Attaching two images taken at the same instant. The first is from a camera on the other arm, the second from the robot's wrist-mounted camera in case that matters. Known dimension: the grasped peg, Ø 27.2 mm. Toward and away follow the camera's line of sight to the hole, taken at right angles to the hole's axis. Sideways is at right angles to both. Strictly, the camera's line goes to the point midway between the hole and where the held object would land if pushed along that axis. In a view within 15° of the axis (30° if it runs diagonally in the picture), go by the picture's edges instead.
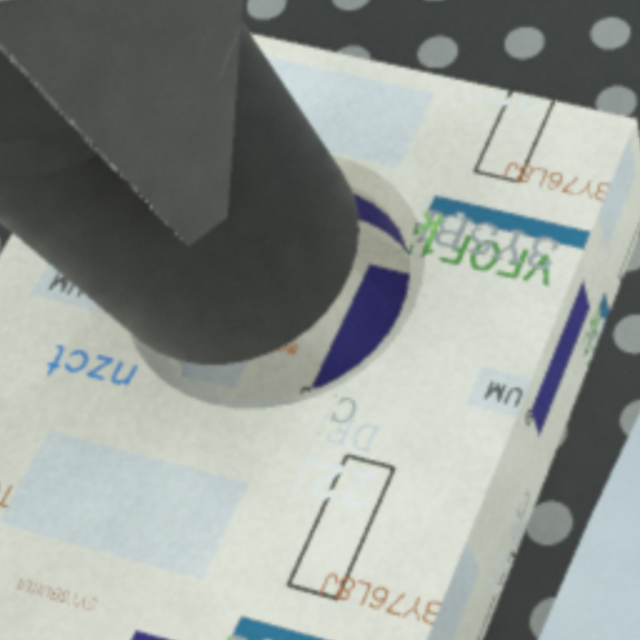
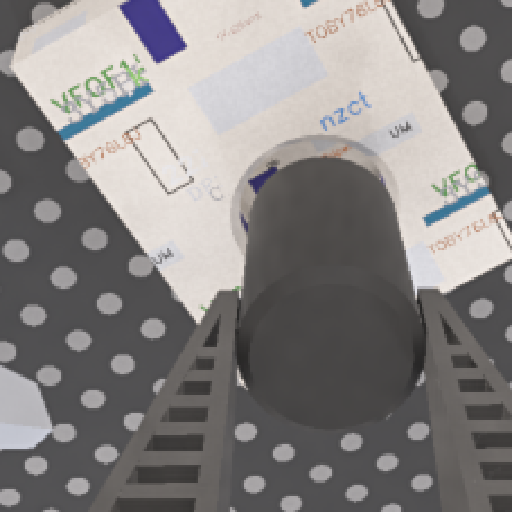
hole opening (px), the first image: (275, 274)
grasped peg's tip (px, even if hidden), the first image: (236, 248)
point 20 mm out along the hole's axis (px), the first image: (220, 173)
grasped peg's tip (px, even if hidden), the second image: (322, 222)
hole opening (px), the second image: (315, 212)
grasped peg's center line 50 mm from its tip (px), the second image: (331, 355)
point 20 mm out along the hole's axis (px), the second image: (330, 267)
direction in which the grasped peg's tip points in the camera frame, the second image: [-0.01, -0.35, 0.94]
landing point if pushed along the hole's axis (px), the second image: (317, 202)
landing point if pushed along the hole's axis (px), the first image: (257, 286)

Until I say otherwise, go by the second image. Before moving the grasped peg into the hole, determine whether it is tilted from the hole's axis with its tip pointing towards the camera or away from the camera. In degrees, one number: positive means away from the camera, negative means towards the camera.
+8.6

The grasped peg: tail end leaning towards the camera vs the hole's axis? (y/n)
yes

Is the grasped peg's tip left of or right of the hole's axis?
right

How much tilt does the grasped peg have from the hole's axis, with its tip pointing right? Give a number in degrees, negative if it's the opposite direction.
+4.4

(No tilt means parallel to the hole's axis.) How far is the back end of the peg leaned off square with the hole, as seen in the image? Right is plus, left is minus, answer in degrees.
-4.4°

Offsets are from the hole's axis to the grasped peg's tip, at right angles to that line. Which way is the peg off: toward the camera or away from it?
Toward the camera, 2.1 mm.

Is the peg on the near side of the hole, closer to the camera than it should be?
Yes
